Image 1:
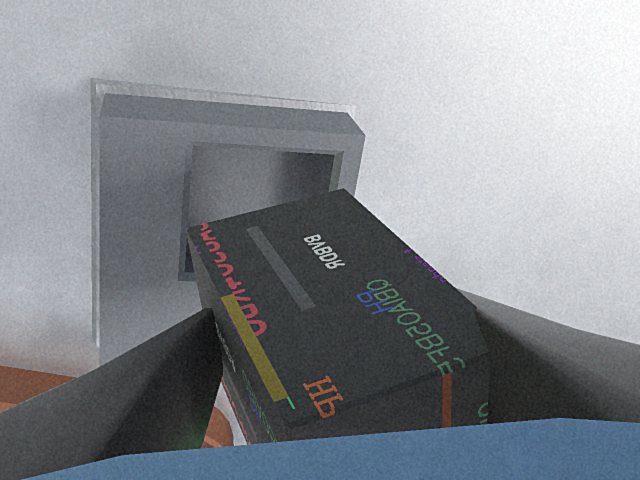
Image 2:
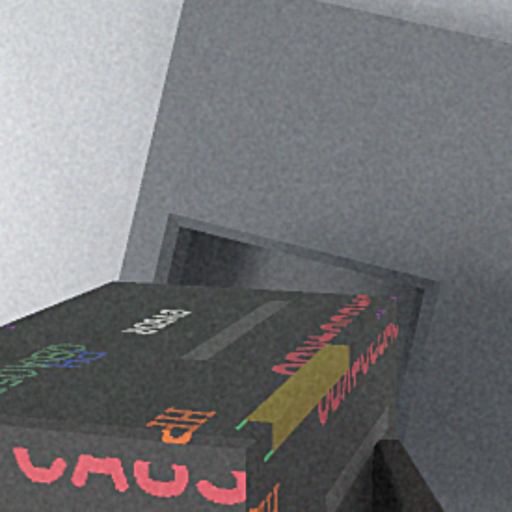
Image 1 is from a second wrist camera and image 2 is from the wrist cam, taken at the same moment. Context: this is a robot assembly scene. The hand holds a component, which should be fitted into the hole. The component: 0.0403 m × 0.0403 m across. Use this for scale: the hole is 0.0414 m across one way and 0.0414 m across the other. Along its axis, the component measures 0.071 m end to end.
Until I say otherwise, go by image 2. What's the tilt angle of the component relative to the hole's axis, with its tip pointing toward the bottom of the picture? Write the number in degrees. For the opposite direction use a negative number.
-1
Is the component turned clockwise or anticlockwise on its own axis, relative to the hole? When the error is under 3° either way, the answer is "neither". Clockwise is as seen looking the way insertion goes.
anticlockwise
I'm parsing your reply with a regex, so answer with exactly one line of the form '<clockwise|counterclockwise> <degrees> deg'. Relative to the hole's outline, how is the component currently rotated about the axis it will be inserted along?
counterclockwise 13 deg
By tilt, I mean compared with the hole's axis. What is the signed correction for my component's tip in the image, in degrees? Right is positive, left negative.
-10°
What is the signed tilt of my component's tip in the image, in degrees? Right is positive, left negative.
10°
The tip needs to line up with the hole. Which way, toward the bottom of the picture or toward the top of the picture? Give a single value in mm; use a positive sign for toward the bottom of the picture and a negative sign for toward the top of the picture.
0
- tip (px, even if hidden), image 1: (276, 276)
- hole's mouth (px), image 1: (258, 217)
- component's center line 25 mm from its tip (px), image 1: (312, 329)
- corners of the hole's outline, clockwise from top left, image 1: (193, 148), (336, 157), (316, 277), (184, 275)
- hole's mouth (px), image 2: (270, 381)
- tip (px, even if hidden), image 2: (251, 435)
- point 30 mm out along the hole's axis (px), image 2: (253, 430)
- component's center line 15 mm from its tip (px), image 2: (218, 466)
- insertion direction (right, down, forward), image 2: [0.17, 0.04, 0.98]
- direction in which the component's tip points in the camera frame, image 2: [0.34, 0.02, 0.94]
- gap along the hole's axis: 33 mm
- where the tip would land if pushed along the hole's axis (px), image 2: (270, 379)
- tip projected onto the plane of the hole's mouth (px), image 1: (259, 218)
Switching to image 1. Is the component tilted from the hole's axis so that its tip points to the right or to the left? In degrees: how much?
10° left
